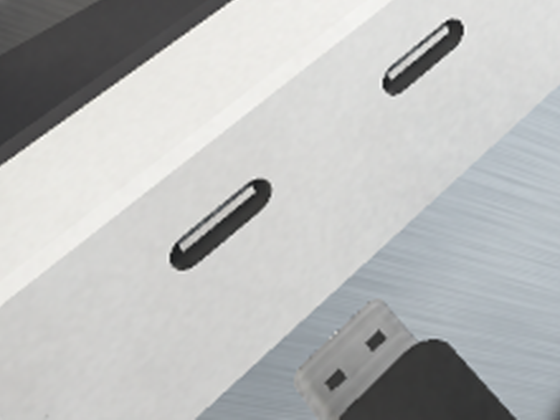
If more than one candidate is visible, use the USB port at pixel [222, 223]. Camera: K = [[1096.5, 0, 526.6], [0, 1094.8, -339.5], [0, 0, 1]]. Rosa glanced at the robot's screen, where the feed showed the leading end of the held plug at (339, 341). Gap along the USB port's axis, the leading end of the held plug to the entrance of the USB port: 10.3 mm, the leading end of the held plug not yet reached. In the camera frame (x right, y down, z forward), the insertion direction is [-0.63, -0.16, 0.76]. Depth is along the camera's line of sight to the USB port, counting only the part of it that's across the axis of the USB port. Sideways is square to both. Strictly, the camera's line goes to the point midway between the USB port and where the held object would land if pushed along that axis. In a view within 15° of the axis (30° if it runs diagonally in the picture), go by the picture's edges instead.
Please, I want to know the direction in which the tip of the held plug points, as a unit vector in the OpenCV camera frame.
[-0.63, -0.17, 0.76]

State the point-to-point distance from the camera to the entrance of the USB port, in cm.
10.1 cm

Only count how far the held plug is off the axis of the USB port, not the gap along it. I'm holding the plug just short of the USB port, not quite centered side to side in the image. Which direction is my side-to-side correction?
Leftward.

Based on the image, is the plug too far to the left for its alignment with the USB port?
No

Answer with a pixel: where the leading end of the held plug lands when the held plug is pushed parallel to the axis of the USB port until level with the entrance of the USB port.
(277, 262)

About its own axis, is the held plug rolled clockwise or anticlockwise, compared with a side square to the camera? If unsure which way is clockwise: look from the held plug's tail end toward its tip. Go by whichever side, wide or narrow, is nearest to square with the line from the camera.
Clockwise

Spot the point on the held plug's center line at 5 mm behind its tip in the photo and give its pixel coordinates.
(373, 385)

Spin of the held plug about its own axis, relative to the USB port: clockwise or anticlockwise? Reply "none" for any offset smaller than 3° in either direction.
none

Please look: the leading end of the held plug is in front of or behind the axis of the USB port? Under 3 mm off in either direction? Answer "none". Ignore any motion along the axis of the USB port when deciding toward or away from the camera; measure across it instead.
Behind

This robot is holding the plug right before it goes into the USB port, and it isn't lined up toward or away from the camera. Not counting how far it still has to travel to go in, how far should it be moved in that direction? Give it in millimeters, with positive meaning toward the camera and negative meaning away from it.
+7.4 mm
